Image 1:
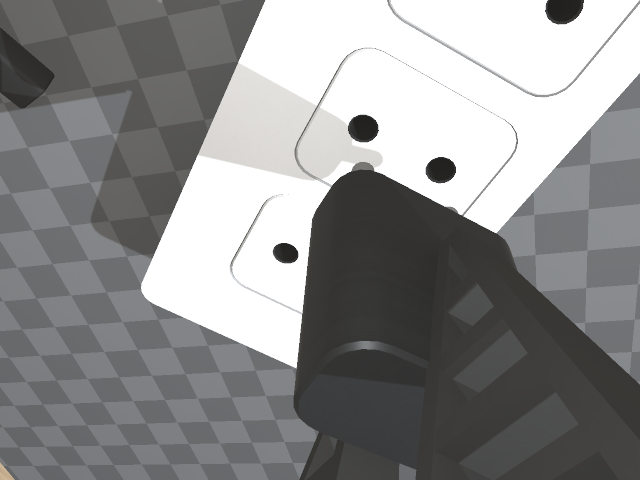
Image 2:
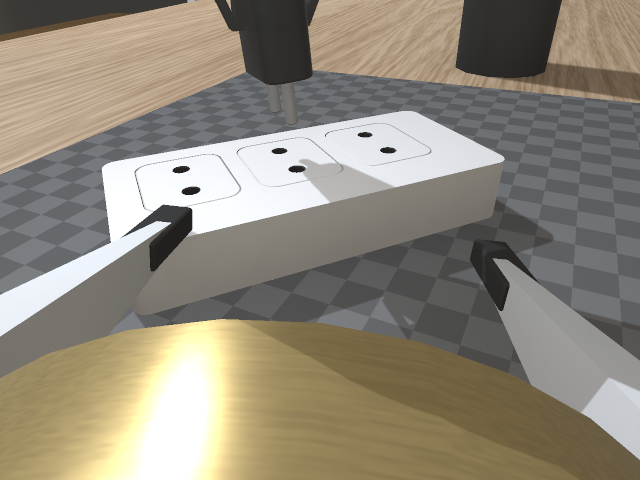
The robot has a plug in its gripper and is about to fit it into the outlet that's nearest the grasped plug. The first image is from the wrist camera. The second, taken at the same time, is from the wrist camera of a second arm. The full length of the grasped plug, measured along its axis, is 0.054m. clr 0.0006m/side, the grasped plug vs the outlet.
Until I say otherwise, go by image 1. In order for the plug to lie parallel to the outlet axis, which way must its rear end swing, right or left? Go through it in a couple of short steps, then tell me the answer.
Tip at (405, 193)
30 mm back along its center line: (418, 296)
If it were straight, that would be at (400, 297)
The difference has a component of 18.3 px right
At about 6.7 px/mm, that's 18.3 / 6.7 = 2.7 mm
Its rear end leans asin(2.7 / 30) = 5° that way, so its tip points left
=> left
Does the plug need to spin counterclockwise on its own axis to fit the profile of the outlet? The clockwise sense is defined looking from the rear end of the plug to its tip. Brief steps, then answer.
Across its tip, its midline runs from (353, 165) to (455, 218)
Matched to the outlet, that would run from (352, 167) to (456, 217)
So it's rolled about 2° clockwise
=> yes
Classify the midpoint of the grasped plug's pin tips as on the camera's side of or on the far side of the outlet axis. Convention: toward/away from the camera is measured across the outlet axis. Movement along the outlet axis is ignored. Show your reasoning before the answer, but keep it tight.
Image 1: tip at (405, 193), outlet at (402, 149)
Image 2: tip at (284, 117), outlet at (287, 159)
Let g be the gap along the axis, d the offset away from image 1's camera, and s the offset to the right in image 1
s ≈ 1.1 mm
In image 1 it looks 8.1 mm out along the axis: 0.47 g + 0.88 d - 0.01 s = 8.1
In image 2 it looks 15.4 mm out along the axis: 0.92 g + 0.3 d + 0.27 s = 15.4
Solving: g = 16.2 mm, d = 0.5 mm
=> far side
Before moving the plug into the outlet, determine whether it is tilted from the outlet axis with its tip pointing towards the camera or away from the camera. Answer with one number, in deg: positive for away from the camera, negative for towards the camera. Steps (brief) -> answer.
If it were straight, the plug would be seen about 32° from end-on
It's seen about 31° from end-on
Its rear end leans 32 - 31 = 1° towards the camera, so its tip points away from the camera
=> 1
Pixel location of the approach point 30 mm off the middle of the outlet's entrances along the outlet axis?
(397, 231)
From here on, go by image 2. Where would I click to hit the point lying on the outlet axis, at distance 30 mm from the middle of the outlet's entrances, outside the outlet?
(282, 79)
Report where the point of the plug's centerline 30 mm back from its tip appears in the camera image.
(271, 28)
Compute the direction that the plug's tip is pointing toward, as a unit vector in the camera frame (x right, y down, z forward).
[0.10, 0.85, 0.51]
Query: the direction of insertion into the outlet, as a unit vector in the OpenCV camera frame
[0.02, 0.83, 0.55]
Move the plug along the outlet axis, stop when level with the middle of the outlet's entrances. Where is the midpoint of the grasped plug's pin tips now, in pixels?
(286, 158)
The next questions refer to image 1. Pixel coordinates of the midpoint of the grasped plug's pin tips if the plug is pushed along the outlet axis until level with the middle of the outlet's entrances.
(407, 152)
